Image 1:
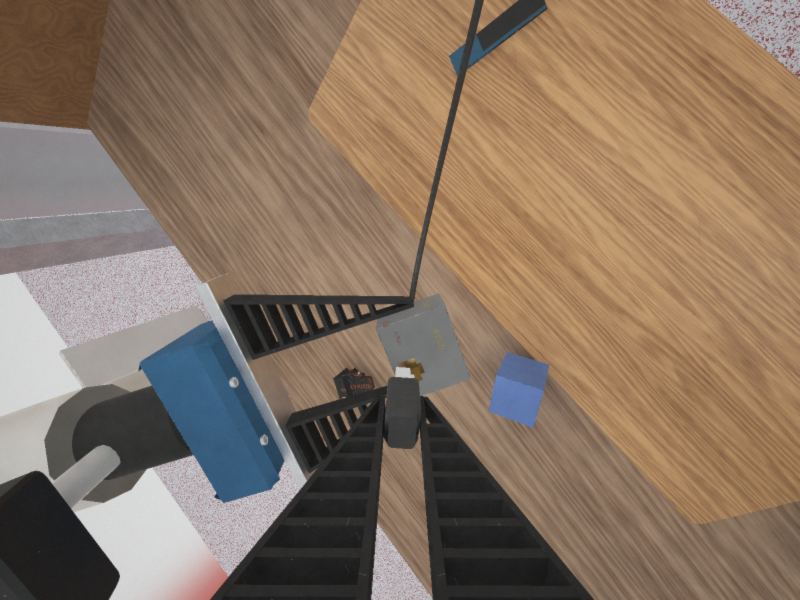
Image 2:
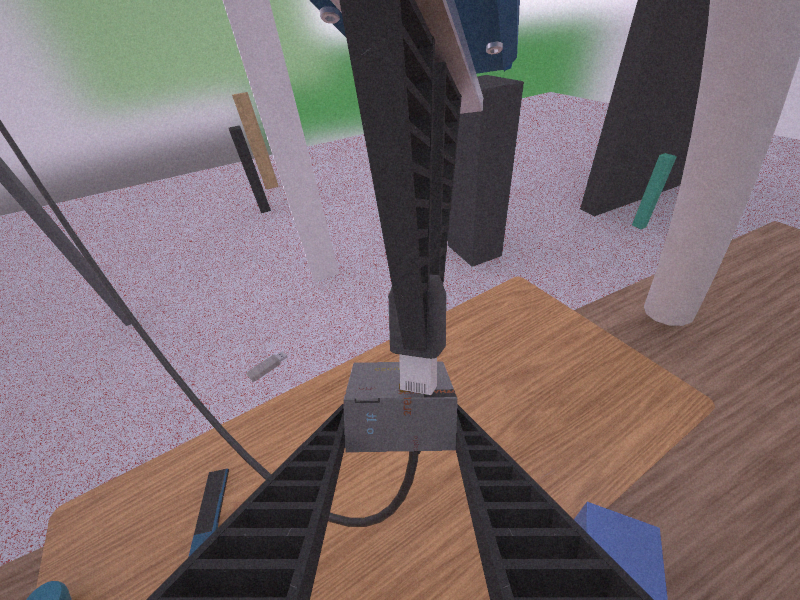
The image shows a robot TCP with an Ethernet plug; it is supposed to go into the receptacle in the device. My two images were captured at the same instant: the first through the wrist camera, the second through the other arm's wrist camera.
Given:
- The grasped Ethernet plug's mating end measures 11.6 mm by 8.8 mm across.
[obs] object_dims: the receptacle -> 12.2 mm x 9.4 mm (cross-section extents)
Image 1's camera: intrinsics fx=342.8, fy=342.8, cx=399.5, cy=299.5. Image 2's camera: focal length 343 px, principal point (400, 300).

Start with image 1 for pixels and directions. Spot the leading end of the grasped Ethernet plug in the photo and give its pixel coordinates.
(402, 378)
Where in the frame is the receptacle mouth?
(411, 371)
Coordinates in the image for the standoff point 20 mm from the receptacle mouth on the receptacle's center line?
(414, 393)
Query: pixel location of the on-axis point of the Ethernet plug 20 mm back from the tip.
(402, 401)
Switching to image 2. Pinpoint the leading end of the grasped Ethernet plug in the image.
(418, 388)
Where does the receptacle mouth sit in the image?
(415, 387)
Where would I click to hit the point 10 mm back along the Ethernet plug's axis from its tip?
(418, 362)
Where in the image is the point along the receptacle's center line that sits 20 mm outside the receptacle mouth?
(415, 336)
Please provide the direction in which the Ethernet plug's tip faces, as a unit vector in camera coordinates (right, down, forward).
[0.02, 0.97, 0.24]
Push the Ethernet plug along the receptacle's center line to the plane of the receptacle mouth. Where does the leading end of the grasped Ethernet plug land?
(418, 393)
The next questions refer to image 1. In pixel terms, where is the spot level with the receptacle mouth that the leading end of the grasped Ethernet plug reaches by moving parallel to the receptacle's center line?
(401, 376)
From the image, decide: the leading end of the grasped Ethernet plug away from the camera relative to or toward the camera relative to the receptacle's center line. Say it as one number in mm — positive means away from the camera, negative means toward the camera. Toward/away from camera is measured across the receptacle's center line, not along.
2.0
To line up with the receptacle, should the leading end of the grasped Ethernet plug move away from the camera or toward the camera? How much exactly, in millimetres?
2.0 mm toward
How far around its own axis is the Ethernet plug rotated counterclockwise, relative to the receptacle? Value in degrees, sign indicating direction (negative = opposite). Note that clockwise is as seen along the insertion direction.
-24
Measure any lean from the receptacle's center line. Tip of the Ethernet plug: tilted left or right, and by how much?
Right by 2°
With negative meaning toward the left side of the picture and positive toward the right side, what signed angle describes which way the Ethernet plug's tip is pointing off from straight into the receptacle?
+2°
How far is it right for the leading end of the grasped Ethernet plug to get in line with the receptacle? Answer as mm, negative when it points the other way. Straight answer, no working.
4.8
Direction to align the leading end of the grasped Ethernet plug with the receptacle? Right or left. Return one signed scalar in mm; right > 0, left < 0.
4.8
